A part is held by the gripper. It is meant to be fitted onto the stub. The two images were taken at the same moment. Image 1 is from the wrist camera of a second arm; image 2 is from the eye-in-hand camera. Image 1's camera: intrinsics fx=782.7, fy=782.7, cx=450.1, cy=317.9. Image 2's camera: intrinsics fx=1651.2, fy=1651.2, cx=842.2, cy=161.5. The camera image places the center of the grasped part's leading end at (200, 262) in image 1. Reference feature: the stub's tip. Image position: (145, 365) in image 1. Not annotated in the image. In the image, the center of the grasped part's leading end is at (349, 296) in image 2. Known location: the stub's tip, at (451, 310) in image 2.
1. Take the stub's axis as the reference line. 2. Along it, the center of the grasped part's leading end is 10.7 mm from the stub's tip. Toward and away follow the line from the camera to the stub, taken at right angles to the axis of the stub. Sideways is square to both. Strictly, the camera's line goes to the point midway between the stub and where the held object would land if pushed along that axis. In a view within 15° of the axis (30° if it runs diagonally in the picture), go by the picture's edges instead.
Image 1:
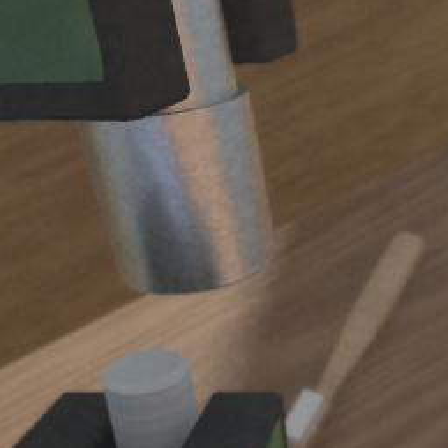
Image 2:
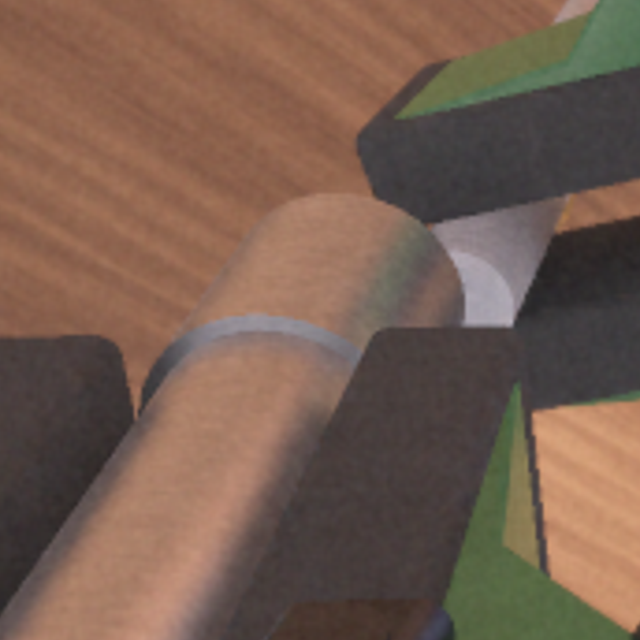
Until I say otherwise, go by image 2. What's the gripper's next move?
Tilt the part's back end 3° left, pivoting on its leading end. Shift the part 6.5 mm right and 3.1 mm away from the camera. Then push it straight on.
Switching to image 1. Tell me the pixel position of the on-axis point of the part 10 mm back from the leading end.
(178, 167)
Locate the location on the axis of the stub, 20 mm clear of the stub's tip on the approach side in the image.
(106, 180)
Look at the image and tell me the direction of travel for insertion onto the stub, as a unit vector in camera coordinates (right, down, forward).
[0.00, 0.89, 0.45]
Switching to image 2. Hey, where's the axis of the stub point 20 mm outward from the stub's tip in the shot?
(376, 449)
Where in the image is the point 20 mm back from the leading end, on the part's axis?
(256, 468)
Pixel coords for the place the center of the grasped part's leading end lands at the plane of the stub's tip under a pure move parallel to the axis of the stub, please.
(392, 233)
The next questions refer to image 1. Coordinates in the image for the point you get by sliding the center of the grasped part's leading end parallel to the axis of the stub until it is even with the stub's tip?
(215, 354)
